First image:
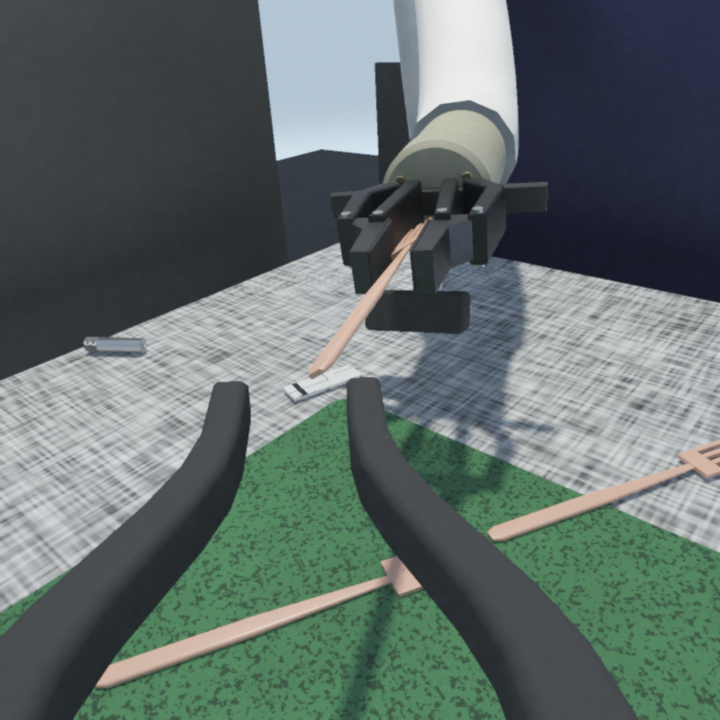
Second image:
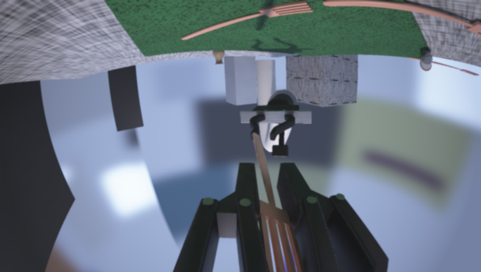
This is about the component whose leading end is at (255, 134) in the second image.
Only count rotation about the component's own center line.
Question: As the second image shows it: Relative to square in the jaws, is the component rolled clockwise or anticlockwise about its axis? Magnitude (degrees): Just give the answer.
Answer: clockwise, 30°
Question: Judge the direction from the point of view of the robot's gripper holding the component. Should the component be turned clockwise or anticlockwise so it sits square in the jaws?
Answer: anticlockwise
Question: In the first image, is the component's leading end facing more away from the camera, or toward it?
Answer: toward
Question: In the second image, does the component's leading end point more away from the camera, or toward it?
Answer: away
